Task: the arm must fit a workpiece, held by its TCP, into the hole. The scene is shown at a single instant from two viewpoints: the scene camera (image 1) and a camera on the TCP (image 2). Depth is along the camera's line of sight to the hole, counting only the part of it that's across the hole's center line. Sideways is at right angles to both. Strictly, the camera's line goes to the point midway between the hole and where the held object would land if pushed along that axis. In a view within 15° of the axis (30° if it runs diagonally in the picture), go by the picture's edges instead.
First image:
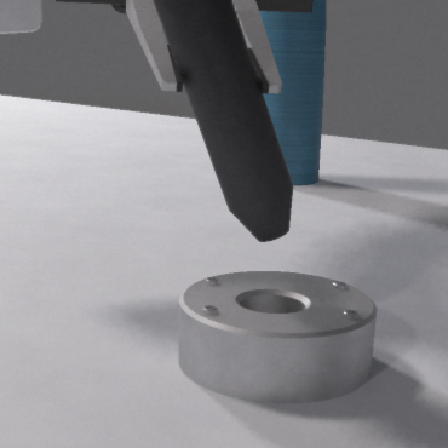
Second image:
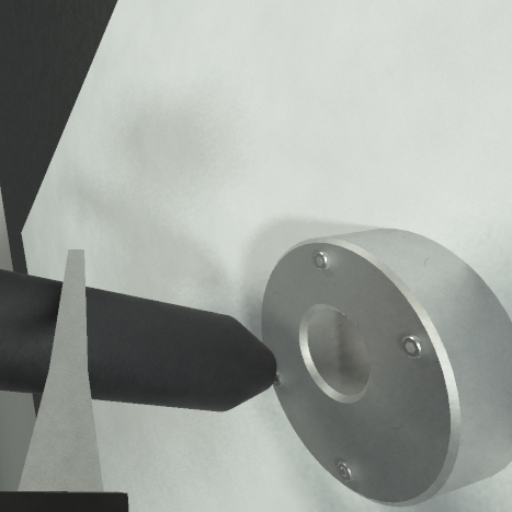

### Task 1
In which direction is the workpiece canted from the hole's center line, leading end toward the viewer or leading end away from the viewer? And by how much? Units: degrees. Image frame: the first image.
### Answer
4.9 degrees away
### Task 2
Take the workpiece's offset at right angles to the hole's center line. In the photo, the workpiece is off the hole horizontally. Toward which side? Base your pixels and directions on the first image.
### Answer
The left side
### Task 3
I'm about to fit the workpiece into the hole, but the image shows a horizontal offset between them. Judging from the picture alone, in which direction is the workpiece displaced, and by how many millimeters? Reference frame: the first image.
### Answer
Left, 1.2 mm.
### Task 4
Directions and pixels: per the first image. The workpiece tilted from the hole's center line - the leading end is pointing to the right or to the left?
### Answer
Right
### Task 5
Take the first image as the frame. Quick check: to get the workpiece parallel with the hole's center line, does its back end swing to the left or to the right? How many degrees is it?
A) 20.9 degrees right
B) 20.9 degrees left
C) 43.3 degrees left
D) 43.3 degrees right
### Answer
A
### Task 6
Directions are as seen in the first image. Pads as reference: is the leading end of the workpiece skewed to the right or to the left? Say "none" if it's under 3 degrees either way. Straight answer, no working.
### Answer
Right
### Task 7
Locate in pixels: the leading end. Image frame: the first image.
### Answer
(273, 234)
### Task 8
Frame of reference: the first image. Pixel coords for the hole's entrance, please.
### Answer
(272, 300)
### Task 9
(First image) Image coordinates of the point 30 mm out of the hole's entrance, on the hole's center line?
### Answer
(276, 233)
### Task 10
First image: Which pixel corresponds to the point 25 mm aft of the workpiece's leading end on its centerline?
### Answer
(254, 179)
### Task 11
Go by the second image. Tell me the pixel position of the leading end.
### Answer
(260, 367)
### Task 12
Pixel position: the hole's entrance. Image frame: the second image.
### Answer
(331, 352)
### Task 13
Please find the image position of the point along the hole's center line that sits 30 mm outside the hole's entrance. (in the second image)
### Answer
(256, 369)
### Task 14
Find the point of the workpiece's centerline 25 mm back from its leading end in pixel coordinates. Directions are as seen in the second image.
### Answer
(199, 358)
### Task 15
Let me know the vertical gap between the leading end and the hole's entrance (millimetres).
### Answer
29.3
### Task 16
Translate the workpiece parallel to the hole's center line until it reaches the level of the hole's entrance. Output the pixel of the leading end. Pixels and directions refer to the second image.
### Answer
(333, 350)
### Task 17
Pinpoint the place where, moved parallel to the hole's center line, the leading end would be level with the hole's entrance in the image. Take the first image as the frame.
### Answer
(270, 300)
